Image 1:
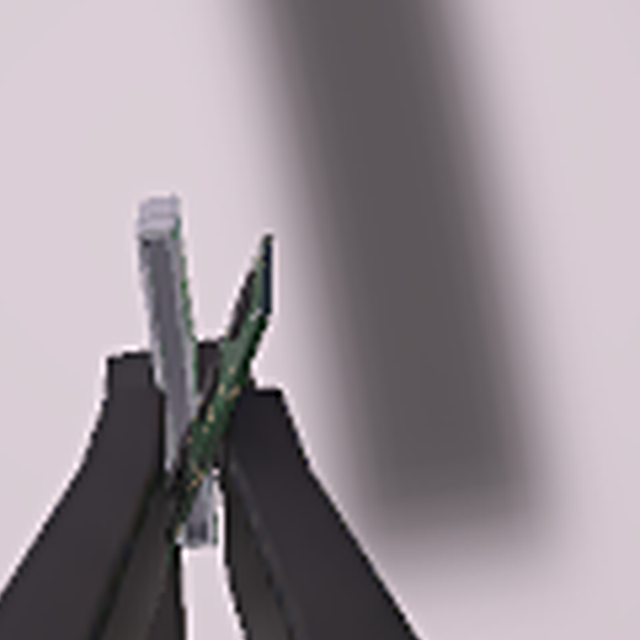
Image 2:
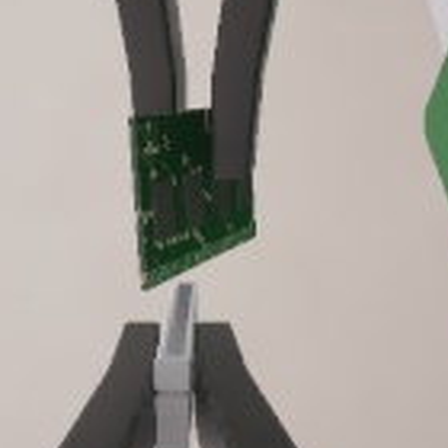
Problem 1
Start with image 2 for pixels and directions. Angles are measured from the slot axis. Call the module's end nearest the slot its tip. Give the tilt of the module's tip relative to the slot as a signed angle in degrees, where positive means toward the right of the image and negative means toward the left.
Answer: +4°
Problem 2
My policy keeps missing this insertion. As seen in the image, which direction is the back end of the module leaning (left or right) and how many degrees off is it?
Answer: Left, 4 degrees
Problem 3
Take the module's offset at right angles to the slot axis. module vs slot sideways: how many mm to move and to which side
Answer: 6.1 mm, left
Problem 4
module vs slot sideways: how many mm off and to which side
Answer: 6.1 mm, right
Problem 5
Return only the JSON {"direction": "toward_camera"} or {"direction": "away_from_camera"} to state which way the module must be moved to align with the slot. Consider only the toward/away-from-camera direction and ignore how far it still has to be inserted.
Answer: {"direction": "toward_camera"}
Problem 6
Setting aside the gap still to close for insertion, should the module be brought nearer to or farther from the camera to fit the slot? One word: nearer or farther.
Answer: nearer
